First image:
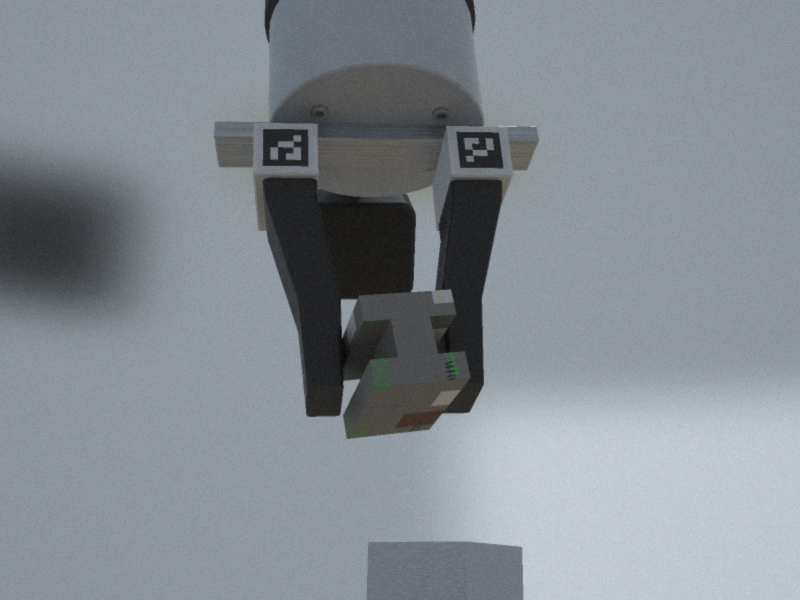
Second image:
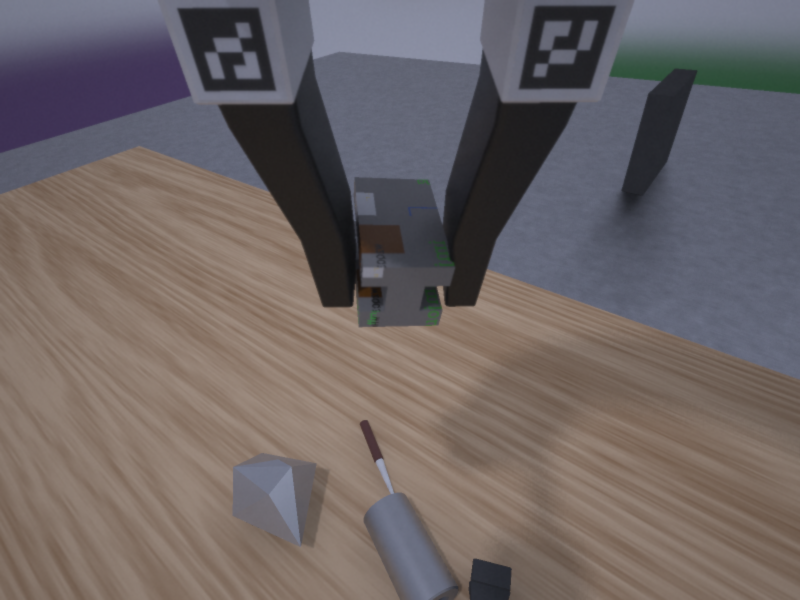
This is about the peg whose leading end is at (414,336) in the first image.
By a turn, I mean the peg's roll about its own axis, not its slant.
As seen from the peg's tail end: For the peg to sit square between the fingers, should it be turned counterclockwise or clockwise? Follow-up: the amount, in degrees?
counterclockwise, 7 degrees
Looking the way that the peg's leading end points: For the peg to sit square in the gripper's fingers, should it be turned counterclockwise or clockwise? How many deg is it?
counterclockwise, 7 degrees
